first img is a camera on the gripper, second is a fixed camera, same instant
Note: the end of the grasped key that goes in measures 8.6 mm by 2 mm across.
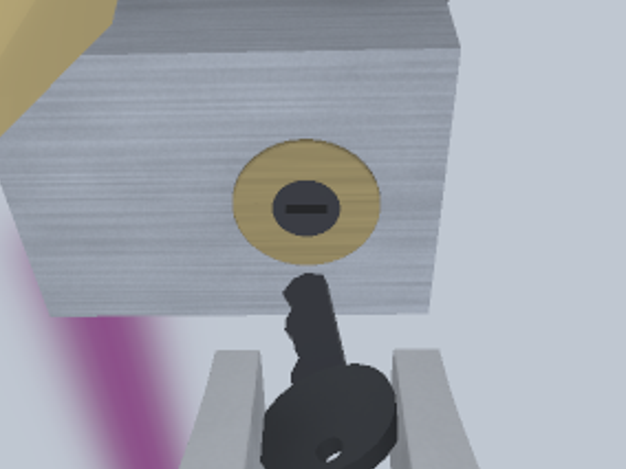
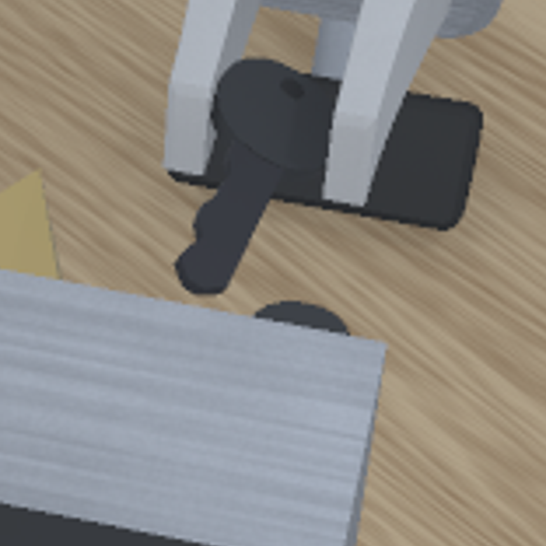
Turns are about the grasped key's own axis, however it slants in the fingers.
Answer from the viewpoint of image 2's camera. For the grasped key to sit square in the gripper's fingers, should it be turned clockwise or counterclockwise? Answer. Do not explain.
Counterclockwise
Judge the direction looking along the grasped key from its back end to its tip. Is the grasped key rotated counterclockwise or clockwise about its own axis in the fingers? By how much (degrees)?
23 degrees counterclockwise
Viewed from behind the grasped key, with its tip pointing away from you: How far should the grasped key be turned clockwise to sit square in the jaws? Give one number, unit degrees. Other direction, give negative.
+23
